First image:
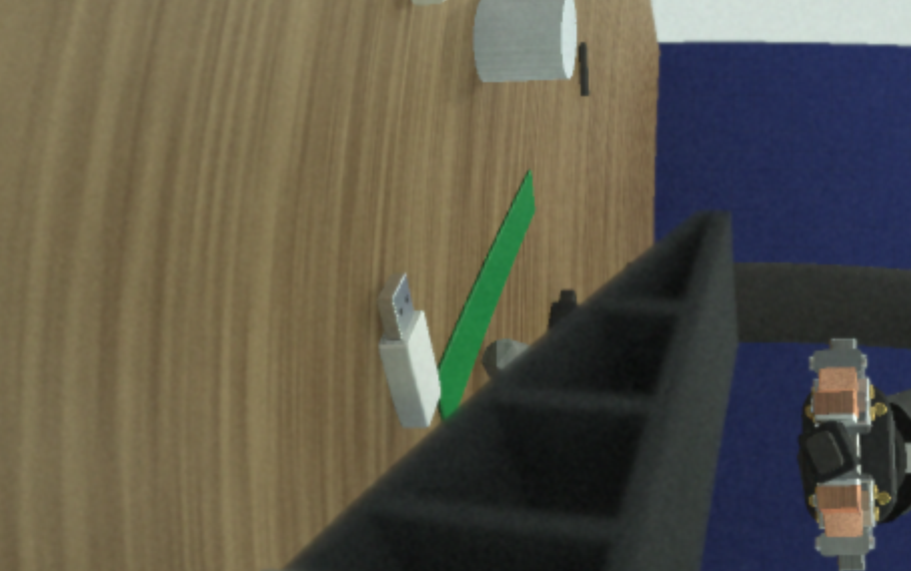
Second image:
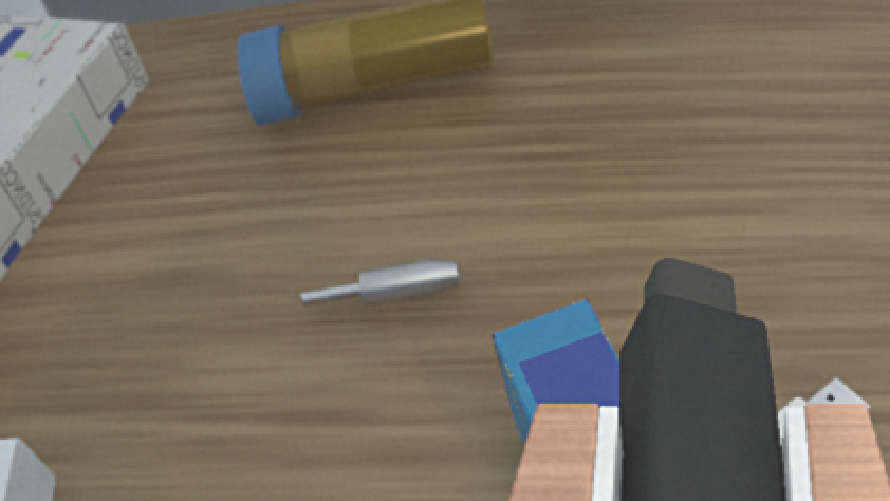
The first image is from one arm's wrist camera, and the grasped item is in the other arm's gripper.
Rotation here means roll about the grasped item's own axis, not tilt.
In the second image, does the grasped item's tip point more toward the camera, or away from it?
Away

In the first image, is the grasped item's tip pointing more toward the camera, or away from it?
Toward

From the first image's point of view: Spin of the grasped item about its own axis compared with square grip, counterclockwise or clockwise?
Counterclockwise
